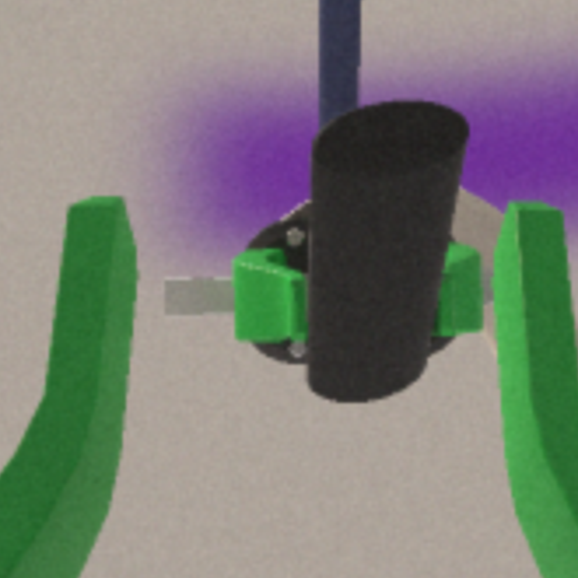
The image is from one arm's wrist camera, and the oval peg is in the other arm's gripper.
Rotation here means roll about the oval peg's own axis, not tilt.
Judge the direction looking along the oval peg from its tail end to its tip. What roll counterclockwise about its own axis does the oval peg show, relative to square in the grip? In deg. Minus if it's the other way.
-12
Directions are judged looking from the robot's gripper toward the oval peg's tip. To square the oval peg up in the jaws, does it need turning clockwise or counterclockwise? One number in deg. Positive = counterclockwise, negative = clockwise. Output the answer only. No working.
12
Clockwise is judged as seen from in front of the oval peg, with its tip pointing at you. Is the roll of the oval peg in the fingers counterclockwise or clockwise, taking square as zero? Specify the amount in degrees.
12° counterclockwise
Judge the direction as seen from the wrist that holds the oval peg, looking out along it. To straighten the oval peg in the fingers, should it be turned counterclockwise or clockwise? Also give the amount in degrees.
12° counterclockwise
